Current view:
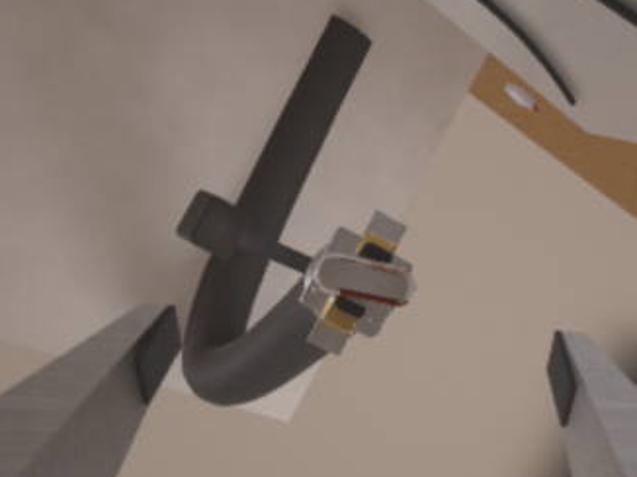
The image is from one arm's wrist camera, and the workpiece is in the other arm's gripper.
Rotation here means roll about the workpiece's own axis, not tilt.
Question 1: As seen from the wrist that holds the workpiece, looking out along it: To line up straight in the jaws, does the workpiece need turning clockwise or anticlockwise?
anticlockwise
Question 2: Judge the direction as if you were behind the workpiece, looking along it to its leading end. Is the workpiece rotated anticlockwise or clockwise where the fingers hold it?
clockwise
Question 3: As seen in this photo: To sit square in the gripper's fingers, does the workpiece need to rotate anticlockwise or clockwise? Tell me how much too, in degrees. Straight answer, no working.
clockwise, 16°
